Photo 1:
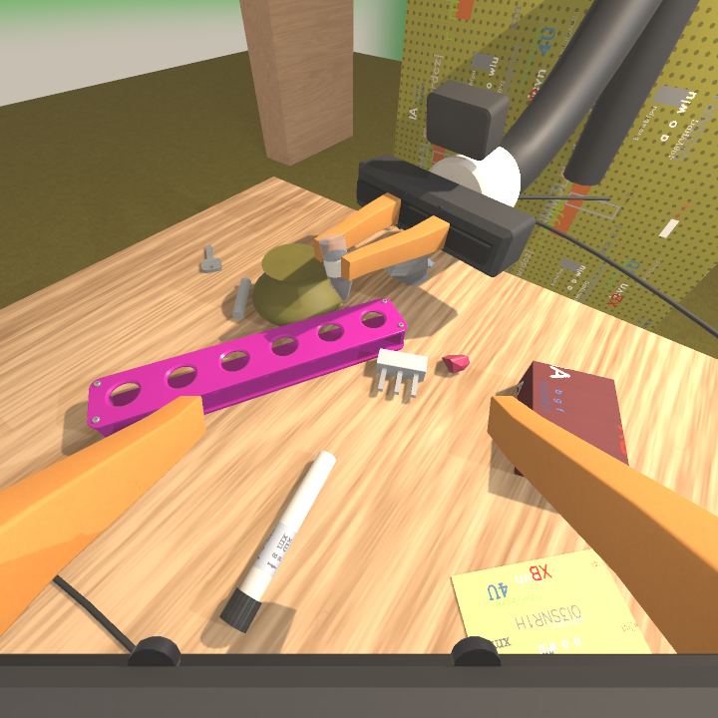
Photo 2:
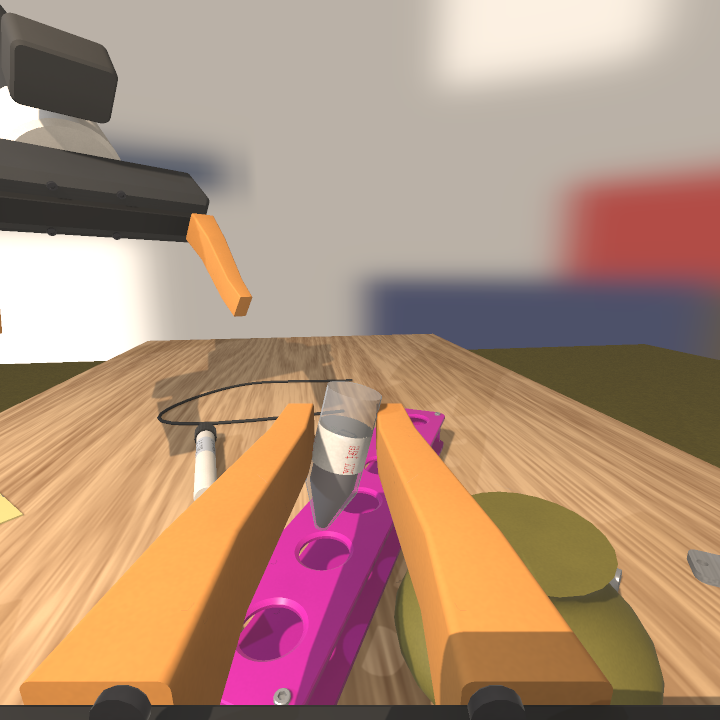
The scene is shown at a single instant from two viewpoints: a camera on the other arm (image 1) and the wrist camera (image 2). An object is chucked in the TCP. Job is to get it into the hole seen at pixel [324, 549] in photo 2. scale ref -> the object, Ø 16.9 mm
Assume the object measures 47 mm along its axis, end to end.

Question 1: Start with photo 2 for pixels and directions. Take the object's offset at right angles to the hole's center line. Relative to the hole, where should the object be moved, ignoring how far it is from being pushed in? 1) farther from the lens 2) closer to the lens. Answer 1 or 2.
1
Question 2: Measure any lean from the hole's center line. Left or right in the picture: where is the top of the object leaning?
Right
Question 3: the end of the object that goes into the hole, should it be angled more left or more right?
right
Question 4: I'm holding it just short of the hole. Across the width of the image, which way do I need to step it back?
To the right.
